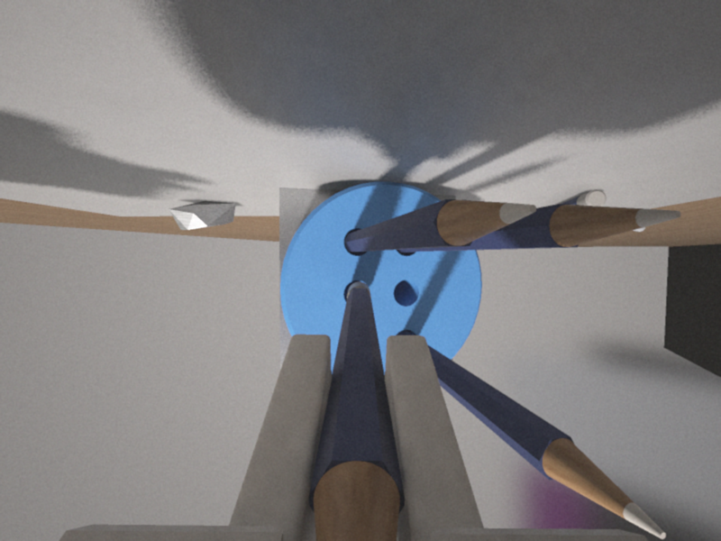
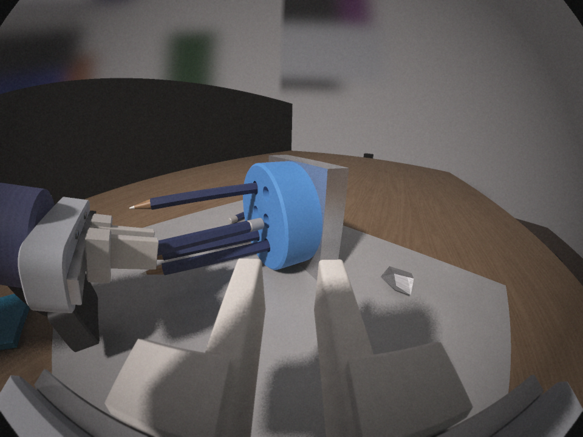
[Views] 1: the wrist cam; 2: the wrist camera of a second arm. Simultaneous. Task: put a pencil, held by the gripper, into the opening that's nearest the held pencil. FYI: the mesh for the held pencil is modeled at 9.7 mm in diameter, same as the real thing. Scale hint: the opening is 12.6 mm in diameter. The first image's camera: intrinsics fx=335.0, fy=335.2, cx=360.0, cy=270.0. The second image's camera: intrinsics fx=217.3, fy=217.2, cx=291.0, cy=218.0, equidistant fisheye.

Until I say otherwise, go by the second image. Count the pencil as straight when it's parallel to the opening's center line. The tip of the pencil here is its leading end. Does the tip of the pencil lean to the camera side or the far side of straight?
It leans to the far side, by 12.4°.
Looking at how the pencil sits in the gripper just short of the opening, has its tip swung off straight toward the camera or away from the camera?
Its tip has swung 12.4° away from the camera.
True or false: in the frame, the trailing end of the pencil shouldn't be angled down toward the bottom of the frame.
True
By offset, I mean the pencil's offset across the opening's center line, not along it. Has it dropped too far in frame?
Yes
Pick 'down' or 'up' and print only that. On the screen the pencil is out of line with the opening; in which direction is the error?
down
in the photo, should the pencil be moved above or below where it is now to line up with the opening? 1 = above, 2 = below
1
